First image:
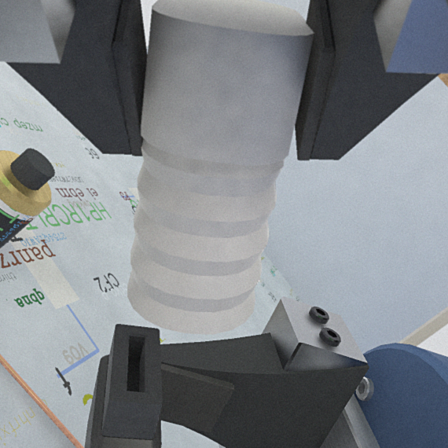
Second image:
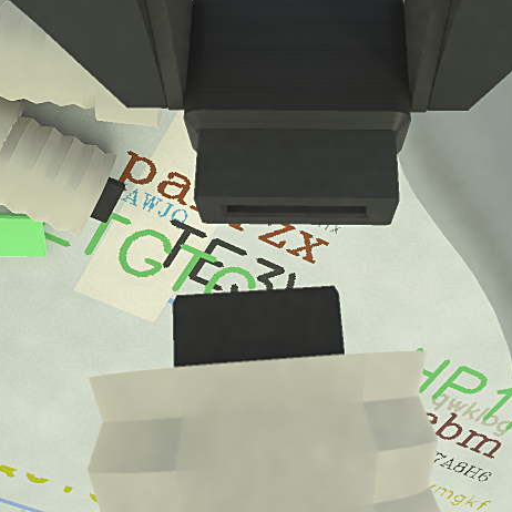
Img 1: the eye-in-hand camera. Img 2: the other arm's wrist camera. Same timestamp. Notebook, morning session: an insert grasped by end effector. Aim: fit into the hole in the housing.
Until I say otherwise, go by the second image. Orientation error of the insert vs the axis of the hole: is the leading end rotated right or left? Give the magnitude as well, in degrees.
left, 5°

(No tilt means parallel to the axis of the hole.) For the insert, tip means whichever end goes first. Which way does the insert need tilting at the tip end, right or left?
Right

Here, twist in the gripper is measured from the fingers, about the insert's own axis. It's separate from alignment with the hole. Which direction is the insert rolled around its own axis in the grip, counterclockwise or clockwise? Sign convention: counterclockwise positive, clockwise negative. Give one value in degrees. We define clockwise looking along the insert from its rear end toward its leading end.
0

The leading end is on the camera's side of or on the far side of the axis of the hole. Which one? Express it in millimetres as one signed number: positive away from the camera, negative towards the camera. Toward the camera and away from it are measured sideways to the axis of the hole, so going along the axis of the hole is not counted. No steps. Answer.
-7

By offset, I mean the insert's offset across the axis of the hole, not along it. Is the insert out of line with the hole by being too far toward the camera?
Yes

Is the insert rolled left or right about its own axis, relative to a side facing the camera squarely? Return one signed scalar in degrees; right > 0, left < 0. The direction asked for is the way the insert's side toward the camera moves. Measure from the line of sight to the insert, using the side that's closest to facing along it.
5

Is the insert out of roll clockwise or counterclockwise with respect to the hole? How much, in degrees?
clockwise, 7°

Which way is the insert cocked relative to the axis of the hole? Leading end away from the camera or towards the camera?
towards

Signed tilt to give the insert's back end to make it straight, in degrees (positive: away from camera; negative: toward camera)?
-6°

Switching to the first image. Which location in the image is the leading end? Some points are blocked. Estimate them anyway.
[189, 307]

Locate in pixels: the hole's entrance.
[136, 360]

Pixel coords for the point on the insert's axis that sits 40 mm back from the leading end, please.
[222, 80]

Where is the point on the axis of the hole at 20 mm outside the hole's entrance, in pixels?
[160, 256]

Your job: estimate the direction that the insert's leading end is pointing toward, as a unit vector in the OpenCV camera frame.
[-0.14, 0.91, 0.40]

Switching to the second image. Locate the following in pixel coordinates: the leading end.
[255, 292]

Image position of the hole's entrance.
[296, 211]

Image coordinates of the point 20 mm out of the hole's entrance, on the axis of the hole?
[294, 436]

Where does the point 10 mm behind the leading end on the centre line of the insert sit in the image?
[262, 422]

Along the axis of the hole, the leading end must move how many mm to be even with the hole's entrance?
9 mm

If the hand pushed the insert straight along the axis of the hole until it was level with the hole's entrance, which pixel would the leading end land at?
[258, 185]

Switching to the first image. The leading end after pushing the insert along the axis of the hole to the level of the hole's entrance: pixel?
[177, 352]

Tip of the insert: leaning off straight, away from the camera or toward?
Away
